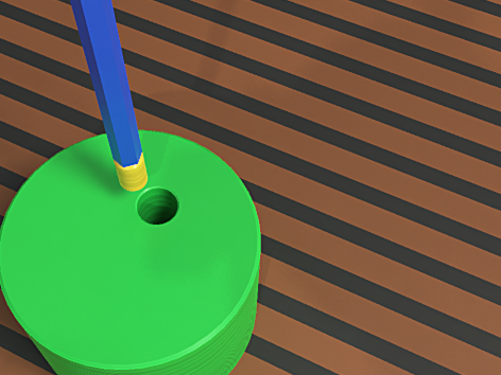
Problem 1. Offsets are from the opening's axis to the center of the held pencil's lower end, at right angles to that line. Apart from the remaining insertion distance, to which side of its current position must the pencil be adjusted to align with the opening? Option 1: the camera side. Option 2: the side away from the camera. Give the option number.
1
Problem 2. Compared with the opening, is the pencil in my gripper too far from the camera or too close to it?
It's too far from the camera.
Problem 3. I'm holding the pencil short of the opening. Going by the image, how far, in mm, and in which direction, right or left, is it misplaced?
5 mm, left
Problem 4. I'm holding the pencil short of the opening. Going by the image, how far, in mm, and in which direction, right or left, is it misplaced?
5 mm, left
